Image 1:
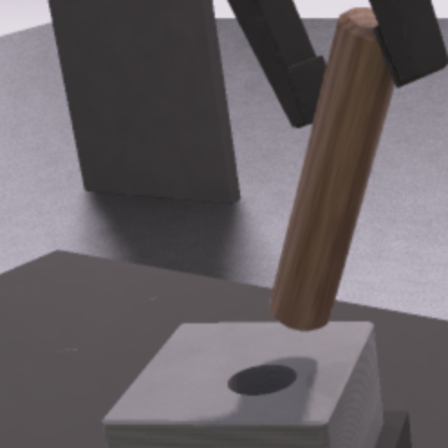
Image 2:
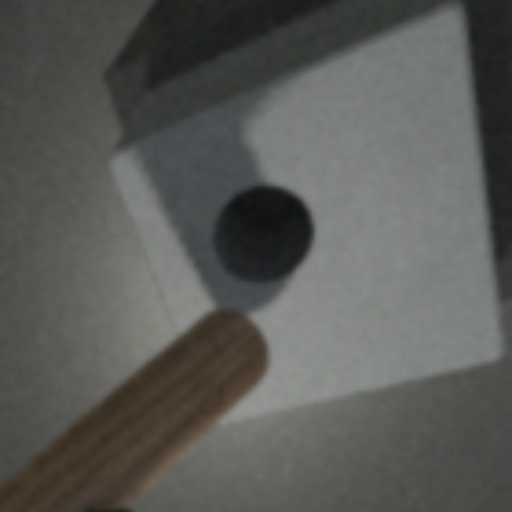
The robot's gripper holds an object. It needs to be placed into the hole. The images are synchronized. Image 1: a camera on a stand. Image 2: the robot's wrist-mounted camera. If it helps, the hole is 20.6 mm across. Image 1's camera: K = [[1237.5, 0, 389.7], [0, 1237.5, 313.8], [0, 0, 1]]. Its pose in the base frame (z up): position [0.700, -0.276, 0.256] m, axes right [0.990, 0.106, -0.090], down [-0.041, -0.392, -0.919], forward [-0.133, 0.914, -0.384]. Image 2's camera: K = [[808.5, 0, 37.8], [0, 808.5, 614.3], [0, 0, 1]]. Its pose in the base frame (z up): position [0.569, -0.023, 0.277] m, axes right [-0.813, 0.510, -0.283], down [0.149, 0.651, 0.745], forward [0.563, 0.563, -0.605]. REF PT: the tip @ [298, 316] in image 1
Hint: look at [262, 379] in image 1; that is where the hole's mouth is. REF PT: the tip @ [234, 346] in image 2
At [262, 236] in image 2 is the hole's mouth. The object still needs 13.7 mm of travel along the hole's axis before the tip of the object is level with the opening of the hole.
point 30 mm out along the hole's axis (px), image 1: [248, 284]
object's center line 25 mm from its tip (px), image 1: [316, 247]
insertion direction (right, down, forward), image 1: [0.09, 0.92, 0.38]
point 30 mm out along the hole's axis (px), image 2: [244, 310]
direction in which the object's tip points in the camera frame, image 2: [0.64, -0.62, 0.46]
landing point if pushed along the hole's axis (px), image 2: [242, 313]
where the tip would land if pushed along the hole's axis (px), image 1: [303, 357]
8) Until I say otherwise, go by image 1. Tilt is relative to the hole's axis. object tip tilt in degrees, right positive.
-17
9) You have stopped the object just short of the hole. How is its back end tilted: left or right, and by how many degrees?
Right, 17°
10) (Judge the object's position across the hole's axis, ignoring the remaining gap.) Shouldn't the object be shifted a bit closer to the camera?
Yes
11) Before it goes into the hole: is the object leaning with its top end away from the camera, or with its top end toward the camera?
toward
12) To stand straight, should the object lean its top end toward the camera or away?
away
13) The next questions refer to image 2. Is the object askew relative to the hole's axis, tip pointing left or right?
right
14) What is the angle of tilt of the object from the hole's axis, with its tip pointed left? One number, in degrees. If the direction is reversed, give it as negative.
-23
